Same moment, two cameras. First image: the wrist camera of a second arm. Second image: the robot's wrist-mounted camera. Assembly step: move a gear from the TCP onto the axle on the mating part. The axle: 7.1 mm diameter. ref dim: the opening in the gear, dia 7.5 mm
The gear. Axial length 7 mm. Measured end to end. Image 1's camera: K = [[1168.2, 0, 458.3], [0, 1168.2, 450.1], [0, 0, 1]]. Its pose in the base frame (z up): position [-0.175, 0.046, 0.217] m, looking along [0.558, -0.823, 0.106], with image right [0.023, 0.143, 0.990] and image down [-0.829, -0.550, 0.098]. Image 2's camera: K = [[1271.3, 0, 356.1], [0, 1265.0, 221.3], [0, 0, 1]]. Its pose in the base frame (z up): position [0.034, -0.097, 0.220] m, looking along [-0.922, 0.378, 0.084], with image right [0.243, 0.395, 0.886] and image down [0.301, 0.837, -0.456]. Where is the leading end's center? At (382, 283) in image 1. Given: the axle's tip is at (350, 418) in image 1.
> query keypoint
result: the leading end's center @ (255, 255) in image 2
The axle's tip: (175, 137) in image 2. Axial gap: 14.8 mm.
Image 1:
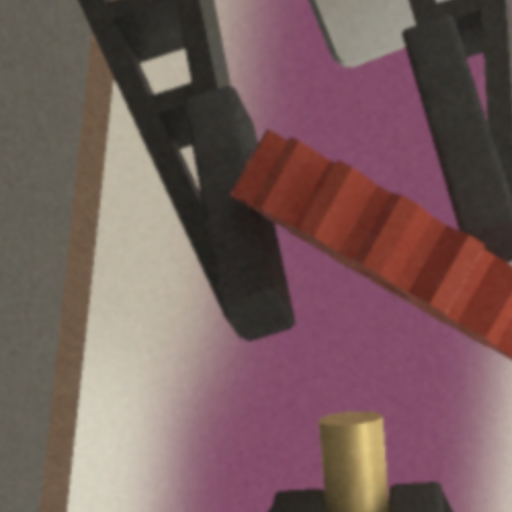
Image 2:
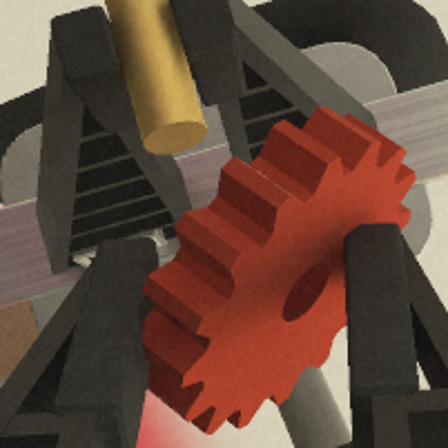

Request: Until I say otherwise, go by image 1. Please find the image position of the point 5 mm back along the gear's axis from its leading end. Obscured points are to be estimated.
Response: (405, 241)
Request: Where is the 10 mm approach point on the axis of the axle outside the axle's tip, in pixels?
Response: (343, 328)
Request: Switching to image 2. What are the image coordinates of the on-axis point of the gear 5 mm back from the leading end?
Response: (290, 280)
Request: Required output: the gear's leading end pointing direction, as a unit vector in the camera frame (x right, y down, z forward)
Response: [-0.76, -0.52, 0.38]
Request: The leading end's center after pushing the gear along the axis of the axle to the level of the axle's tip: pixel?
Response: (219, 134)
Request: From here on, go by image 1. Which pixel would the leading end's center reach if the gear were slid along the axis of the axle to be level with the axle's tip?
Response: (391, 420)
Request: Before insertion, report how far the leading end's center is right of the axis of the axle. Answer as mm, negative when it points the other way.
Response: 4.5
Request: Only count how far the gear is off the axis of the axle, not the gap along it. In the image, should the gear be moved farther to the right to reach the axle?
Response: No
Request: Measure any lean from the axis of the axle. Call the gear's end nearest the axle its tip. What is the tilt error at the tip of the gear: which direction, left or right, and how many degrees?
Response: Left, 33.9°
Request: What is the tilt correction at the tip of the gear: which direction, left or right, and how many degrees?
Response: Right, 33.9°
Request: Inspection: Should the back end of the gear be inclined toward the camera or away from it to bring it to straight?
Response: The back end should be inclined 7.1° toward the camera.
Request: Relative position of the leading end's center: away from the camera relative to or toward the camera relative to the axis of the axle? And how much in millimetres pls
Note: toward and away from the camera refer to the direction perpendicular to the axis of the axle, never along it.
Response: 2.6 mm toward
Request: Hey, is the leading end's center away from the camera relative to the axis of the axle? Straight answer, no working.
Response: No
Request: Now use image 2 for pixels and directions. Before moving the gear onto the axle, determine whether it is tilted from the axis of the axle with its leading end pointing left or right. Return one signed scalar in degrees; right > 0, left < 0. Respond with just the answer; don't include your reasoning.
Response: -33.1
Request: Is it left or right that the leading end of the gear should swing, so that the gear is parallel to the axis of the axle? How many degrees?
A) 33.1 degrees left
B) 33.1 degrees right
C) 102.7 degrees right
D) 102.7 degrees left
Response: B
